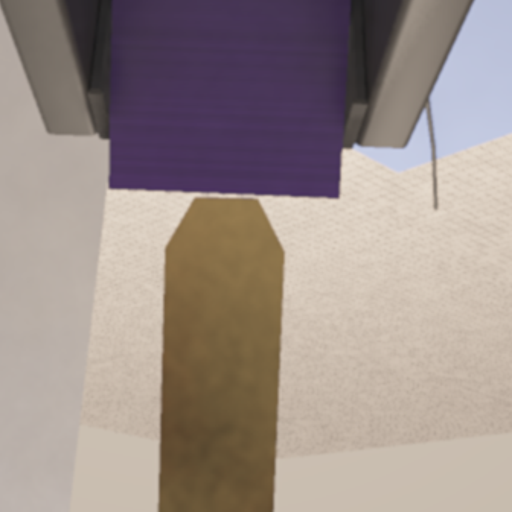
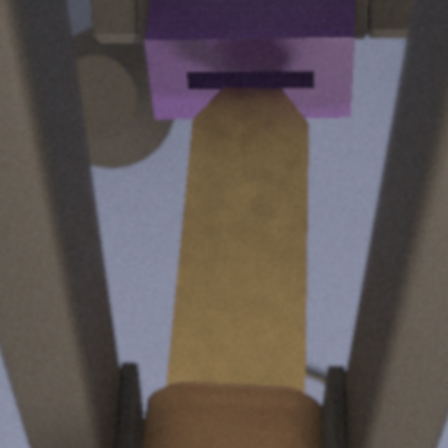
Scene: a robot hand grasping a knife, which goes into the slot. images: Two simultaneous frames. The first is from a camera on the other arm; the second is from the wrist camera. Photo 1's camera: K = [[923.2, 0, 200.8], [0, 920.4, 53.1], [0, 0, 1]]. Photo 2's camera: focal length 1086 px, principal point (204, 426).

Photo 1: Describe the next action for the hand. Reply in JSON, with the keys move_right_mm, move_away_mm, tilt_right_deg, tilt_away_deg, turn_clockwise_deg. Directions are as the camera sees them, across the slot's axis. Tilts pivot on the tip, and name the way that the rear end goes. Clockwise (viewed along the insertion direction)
{"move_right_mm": -0.4, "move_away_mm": 0.3, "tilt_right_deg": 0, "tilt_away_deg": 0, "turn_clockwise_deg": -3}
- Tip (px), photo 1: (226, 197)
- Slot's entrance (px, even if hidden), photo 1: (224, 179)
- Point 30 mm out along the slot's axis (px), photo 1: (216, 371)
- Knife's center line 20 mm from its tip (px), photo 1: (222, 326)
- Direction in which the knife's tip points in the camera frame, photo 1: [0.03, -0.99, -0.13]
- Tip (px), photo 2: (252, 89)
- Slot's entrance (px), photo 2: (250, 80)
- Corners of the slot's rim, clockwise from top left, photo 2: (186, 72), (314, 70), (314, 88), (187, 89)
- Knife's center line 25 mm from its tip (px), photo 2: (246, 204)
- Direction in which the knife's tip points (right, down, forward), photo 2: [0.06, -0.84, 0.55]
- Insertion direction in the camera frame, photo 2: [0.07, -0.83, 0.55]
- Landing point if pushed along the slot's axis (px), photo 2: (253, 78)
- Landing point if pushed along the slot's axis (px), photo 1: (227, 180)
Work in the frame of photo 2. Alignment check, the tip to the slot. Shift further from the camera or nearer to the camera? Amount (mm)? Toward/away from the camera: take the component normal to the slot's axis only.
0 mm
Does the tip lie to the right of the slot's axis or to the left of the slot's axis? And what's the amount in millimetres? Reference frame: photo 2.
0 mm
